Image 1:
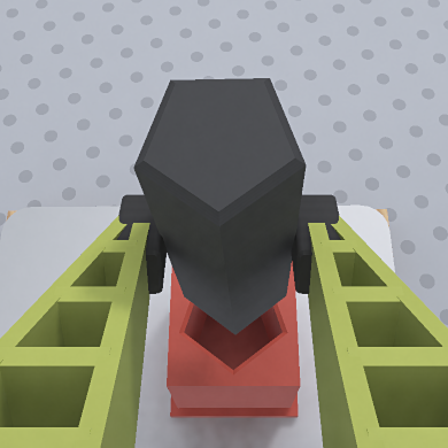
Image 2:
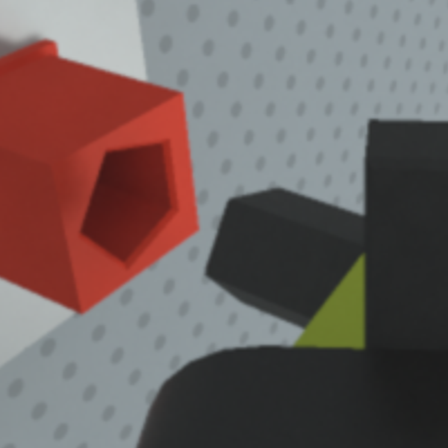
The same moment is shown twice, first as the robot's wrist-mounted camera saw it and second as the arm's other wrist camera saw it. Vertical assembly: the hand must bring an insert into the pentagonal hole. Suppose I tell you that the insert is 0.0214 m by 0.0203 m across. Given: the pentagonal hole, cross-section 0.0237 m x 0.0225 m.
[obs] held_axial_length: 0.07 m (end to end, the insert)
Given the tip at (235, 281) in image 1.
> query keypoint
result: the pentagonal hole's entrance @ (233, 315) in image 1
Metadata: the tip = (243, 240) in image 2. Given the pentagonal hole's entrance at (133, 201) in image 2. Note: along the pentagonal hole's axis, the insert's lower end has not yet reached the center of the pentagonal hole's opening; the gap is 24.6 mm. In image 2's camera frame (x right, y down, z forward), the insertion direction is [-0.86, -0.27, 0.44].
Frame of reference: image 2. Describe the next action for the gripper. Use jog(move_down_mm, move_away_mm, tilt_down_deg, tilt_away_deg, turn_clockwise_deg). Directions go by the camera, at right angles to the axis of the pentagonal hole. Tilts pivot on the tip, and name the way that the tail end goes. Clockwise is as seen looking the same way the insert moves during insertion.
jog(0.1, -1.1, -1, 3, 0)
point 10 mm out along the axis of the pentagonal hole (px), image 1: (232, 303)
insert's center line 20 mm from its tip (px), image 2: (337, 276)
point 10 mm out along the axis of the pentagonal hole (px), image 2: (175, 216)
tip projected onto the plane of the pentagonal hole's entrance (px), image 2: (137, 202)
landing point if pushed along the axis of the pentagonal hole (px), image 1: (235, 311)
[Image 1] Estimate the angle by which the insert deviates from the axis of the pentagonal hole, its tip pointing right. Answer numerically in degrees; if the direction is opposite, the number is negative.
1.5
